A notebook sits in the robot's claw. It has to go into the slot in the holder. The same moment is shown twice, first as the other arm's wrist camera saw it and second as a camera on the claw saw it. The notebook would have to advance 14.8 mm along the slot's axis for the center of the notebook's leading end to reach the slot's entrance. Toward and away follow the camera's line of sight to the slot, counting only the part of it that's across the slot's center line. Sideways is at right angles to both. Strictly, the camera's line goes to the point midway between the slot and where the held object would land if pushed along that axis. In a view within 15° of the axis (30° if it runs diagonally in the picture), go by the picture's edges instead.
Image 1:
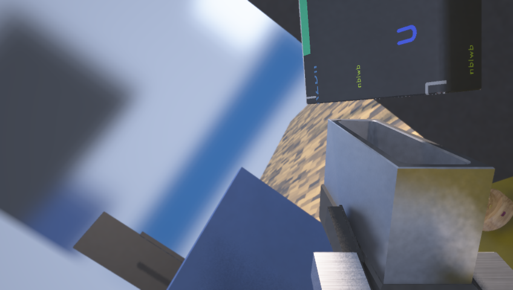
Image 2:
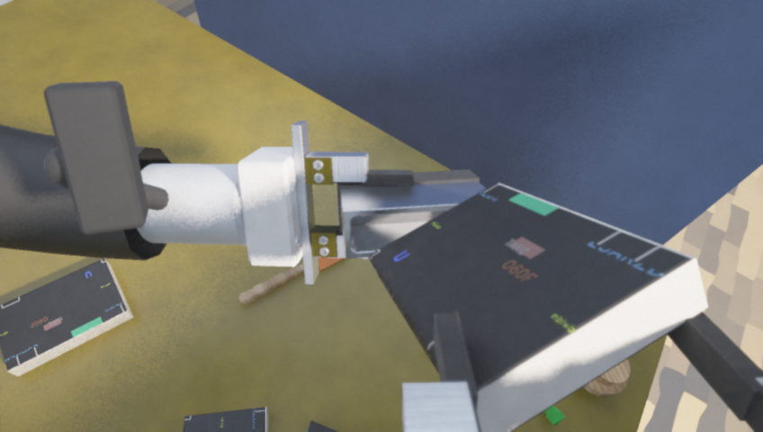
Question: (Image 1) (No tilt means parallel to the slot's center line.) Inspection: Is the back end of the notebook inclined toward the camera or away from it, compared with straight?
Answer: The back end is inclined 4° away from the camera.
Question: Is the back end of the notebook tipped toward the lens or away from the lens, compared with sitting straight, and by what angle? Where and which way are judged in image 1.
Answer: Away from the lens, 4°
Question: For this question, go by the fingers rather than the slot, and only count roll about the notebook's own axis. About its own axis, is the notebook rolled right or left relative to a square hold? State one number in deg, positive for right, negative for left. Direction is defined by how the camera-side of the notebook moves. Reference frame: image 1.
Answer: 25
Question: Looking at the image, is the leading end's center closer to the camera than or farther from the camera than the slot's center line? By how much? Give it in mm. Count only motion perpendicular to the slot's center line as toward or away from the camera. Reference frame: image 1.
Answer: 4.5 mm farther
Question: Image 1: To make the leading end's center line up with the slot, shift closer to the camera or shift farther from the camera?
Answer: closer
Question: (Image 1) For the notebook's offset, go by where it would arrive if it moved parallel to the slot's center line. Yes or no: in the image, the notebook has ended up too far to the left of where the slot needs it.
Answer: Yes
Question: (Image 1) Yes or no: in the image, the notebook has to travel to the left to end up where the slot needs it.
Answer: No
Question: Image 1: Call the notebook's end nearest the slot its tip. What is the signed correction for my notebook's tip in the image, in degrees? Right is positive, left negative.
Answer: -8°
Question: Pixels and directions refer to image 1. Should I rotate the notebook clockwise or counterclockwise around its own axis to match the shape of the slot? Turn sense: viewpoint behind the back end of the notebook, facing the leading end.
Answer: clockwise
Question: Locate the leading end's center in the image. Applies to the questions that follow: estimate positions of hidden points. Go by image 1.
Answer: (373, 98)
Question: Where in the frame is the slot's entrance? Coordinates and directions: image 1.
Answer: (384, 135)
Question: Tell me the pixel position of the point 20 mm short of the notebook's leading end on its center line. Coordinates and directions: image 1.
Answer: (371, 51)
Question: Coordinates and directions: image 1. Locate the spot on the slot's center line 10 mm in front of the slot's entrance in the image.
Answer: (387, 111)
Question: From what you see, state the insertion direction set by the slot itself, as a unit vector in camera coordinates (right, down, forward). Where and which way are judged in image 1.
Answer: [0.00, 0.97, 0.25]
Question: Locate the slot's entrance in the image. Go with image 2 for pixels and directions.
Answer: (422, 230)
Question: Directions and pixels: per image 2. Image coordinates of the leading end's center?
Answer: (441, 233)
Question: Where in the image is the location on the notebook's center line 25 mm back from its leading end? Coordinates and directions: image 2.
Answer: (460, 249)
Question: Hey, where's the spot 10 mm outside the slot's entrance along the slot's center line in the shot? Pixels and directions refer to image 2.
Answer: (426, 237)
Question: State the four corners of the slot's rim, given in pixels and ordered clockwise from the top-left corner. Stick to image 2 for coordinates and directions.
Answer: (350, 217), (493, 208), (491, 242), (351, 252)
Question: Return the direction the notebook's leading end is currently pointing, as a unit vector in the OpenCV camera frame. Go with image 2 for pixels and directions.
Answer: [-0.24, -0.25, 0.94]
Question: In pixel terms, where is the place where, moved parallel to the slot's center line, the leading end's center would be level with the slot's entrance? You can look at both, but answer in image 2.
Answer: (434, 223)
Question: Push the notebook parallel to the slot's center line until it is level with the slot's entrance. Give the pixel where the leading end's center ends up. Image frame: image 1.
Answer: (370, 132)
